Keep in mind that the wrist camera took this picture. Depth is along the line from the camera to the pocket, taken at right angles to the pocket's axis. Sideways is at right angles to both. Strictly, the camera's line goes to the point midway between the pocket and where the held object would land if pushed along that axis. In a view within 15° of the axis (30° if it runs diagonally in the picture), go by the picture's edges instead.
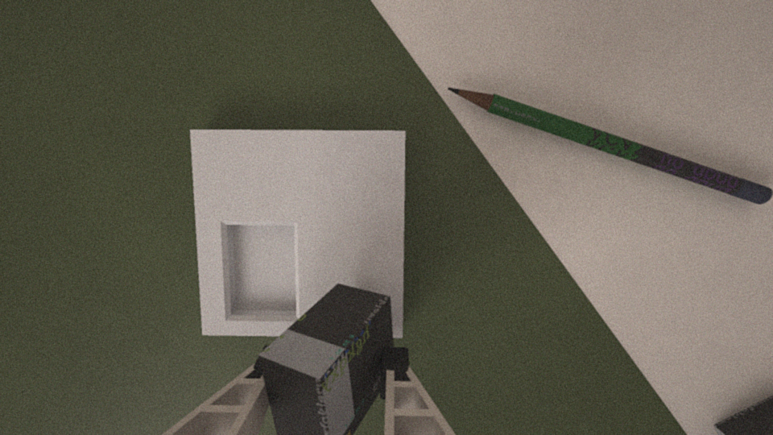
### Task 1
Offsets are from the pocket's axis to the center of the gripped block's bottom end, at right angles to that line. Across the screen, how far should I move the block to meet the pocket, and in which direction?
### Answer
48.0 mm to the left
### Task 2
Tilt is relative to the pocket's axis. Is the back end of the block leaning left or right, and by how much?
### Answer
Left, 14°
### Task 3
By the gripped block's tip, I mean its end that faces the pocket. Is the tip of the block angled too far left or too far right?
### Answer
Too far right
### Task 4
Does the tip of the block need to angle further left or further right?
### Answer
Further left
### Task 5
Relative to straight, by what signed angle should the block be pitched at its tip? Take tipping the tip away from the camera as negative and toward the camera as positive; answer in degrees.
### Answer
-28°
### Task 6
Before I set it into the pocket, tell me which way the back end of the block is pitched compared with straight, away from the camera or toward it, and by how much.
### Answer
Away from the camera by 28°
